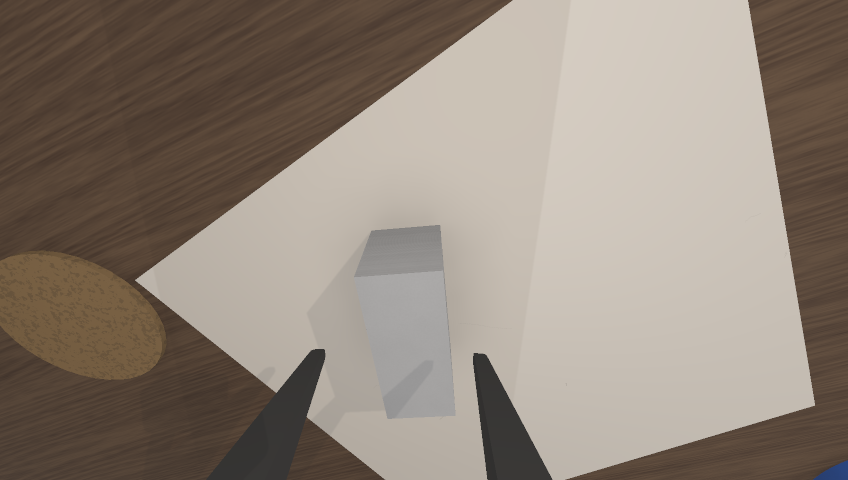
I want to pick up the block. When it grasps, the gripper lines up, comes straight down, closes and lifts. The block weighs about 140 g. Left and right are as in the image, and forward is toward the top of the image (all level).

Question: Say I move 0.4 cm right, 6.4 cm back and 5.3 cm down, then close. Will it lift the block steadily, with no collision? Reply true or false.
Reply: true
